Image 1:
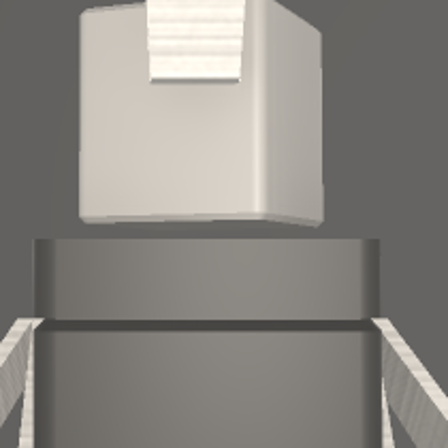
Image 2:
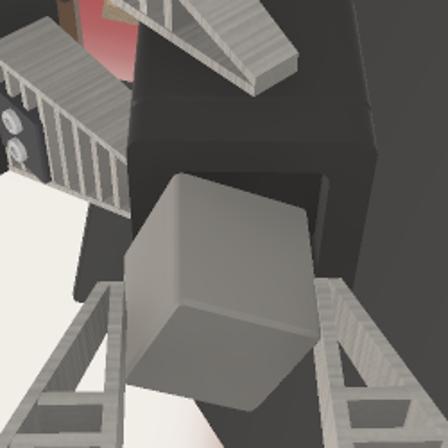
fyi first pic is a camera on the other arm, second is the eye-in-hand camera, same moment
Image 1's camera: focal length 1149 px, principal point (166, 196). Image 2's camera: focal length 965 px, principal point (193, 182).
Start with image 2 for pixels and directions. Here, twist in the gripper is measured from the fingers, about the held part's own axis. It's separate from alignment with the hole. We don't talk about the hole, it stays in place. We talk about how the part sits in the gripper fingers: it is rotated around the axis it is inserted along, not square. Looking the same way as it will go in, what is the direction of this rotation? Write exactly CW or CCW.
CW
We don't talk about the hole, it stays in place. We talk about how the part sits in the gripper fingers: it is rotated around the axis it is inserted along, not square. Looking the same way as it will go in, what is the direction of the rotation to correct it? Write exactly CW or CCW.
CCW
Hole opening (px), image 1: (202, 238)
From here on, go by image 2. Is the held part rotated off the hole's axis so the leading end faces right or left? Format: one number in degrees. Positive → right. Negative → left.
-2
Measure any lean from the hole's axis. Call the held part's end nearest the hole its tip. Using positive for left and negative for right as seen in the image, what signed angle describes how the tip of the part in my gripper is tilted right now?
2°
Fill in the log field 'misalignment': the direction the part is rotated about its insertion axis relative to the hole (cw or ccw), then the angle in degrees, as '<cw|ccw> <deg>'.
cw 24
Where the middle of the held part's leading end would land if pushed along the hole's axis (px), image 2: (213, 224)
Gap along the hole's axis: 1.3 mm
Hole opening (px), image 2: (247, 224)
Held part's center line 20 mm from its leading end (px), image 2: (218, 353)
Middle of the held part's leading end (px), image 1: (205, 225)
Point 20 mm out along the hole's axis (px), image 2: (250, 344)
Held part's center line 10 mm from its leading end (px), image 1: (205, 128)
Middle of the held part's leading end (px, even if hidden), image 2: (213, 232)
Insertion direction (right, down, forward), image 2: [0.02, -0.72, 0.69]
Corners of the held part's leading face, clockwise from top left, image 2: (178, 171), (303, 208), (243, 285), (127, 254)
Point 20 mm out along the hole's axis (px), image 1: (202, 51)
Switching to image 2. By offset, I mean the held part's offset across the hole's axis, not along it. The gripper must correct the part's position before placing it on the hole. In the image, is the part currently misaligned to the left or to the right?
To the left
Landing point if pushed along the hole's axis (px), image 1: (205, 238)
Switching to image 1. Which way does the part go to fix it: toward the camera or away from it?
Away from the camera, 4.8 mm.
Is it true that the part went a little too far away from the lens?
No
